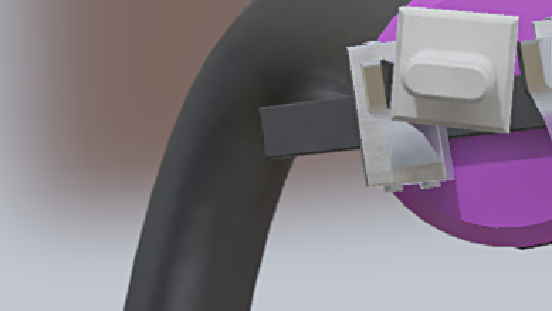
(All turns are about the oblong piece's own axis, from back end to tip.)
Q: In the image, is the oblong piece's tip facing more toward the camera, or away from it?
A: toward

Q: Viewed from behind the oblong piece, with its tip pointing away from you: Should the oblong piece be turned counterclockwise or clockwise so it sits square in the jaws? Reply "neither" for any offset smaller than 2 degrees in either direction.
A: clockwise
